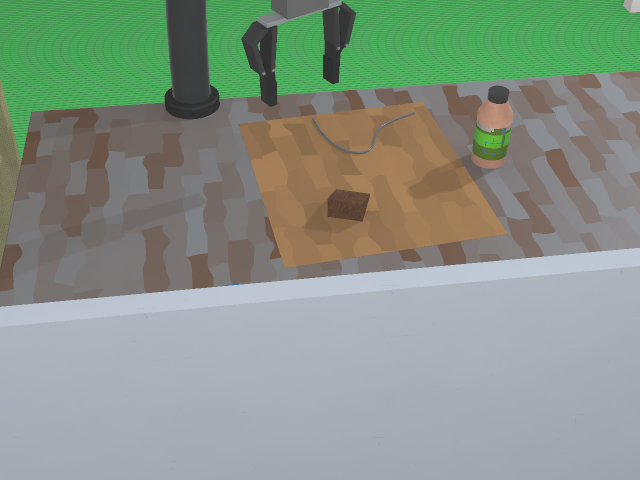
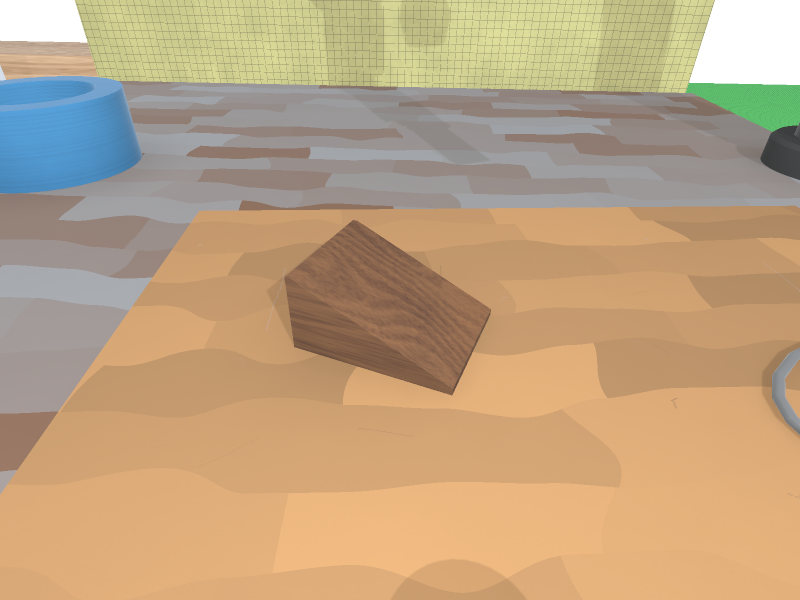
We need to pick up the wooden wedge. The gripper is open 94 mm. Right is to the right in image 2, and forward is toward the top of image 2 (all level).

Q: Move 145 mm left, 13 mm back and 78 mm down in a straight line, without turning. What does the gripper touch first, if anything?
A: Nothing
